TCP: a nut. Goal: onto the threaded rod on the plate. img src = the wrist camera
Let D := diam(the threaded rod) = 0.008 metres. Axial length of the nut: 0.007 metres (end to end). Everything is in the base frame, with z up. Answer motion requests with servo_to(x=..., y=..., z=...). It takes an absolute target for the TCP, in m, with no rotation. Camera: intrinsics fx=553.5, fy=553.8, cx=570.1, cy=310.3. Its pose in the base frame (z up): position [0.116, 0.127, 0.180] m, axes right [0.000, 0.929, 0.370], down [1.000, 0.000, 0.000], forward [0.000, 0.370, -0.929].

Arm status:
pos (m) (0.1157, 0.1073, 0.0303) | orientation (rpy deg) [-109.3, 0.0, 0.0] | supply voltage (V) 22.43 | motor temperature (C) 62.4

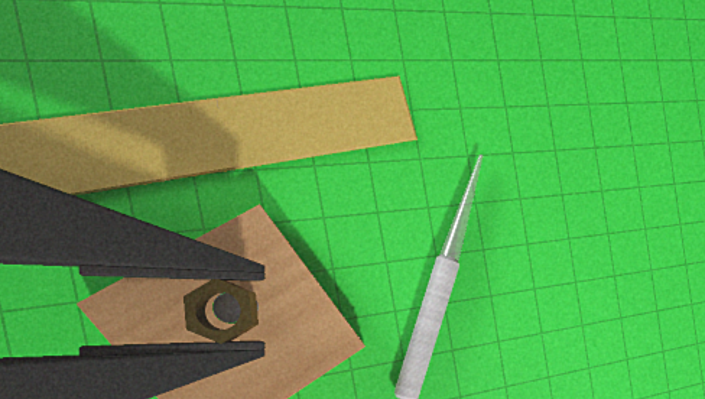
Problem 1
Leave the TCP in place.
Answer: servo_to(x=0.1157, y=0.1073, z=0.0303)
